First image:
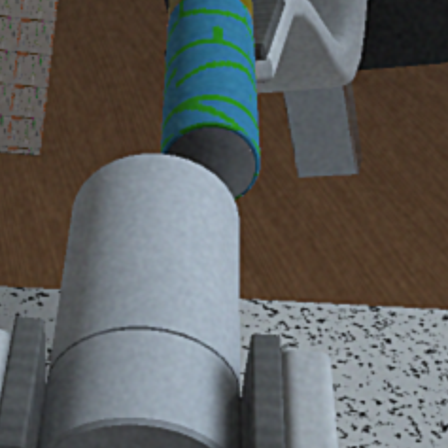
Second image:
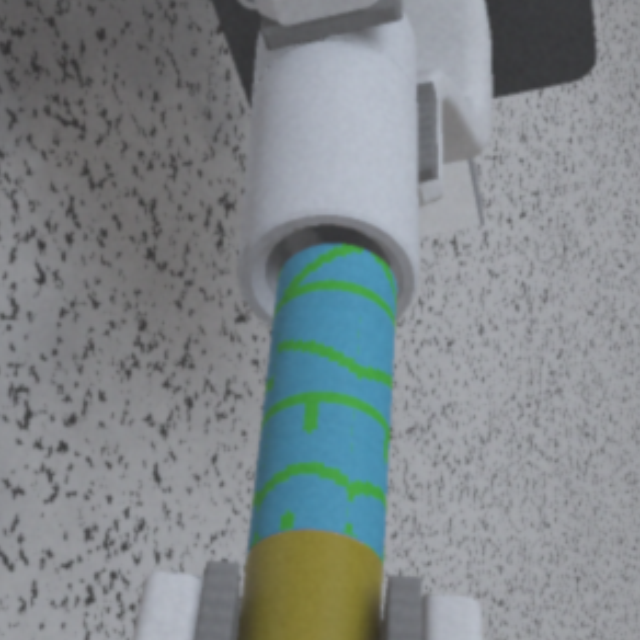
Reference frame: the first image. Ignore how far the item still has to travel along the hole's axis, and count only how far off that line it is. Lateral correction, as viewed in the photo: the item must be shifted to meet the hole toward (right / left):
Left
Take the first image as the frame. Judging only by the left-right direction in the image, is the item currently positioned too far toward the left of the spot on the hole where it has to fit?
No
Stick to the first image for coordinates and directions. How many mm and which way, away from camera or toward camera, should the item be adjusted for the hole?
2.2 mm away from the camera.
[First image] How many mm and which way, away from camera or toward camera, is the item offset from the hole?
2.2 mm toward the camera.
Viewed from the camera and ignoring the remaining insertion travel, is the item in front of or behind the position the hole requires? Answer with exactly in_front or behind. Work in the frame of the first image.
in_front
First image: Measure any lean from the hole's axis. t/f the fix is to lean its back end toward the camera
true
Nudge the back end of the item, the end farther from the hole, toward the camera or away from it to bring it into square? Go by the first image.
Toward the camera
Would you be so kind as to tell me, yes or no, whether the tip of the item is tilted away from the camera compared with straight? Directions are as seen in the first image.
No
